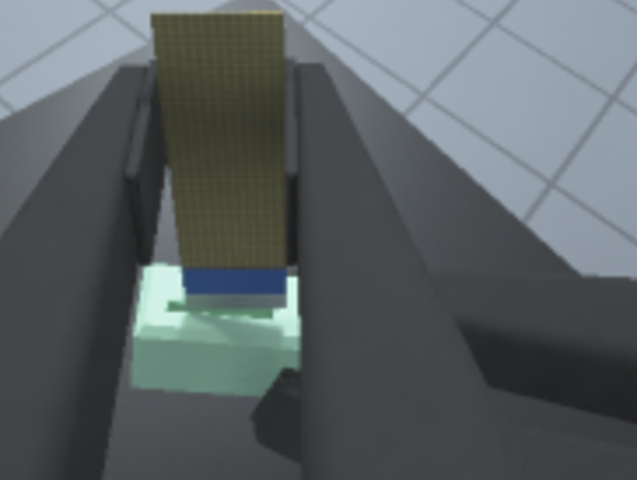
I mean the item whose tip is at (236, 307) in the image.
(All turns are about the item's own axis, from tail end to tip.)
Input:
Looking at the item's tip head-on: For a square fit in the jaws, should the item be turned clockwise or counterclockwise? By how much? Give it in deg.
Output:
0 degrees
